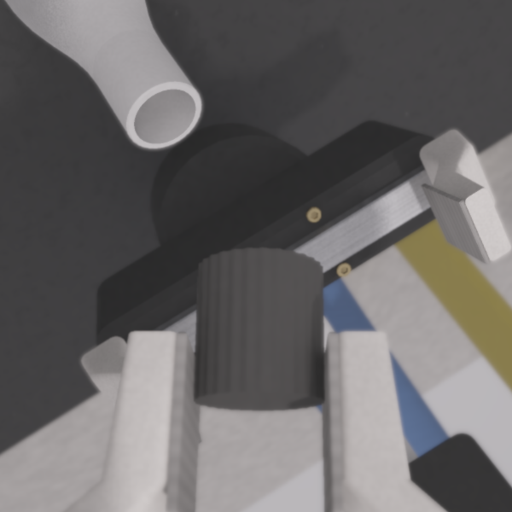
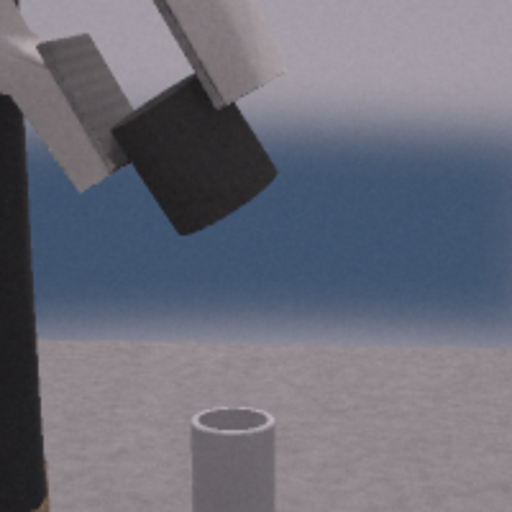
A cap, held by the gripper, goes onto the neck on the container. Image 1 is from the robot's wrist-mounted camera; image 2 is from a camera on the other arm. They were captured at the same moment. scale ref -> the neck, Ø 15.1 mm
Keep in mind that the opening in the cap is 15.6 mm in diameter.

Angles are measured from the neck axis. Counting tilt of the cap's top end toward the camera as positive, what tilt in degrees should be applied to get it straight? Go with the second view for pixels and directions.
-6°

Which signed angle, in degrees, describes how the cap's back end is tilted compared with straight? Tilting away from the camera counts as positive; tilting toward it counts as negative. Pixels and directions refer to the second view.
-6°

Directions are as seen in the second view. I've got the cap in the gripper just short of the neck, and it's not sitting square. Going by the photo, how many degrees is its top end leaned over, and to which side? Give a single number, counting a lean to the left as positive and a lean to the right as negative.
32°

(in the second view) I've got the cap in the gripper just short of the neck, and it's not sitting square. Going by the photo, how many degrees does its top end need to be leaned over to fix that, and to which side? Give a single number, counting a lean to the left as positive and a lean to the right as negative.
-32°

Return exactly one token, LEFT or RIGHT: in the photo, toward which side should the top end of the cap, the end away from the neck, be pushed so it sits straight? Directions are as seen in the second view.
RIGHT

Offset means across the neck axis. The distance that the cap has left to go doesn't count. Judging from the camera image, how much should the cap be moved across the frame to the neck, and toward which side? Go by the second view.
0.9 mm toward the right
